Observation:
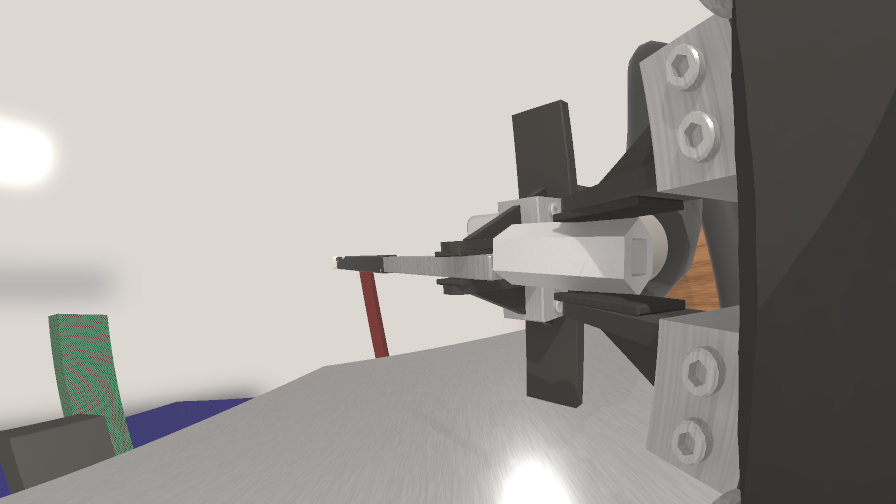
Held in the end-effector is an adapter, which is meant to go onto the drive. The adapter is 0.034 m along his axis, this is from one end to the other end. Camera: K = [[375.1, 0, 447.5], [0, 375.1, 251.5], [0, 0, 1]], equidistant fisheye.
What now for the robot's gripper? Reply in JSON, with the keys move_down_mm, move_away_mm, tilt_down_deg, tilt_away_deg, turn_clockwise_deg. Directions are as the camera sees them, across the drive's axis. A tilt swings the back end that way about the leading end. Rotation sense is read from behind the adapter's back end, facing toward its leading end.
{"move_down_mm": 3.2, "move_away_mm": 1.2, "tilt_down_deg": -2, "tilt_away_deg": -5, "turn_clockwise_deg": -3}
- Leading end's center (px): [511, 254]
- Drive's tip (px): [500, 267]
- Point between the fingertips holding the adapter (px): [575, 256]
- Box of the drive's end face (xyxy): [491, 255, 509, 278]
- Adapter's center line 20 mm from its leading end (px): [579, 255]
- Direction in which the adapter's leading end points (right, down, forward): [-0.58, -0.01, 0.81]
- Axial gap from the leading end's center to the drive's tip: 6 mm
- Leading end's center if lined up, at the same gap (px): [514, 267]
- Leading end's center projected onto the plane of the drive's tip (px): [496, 254]
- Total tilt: 5°
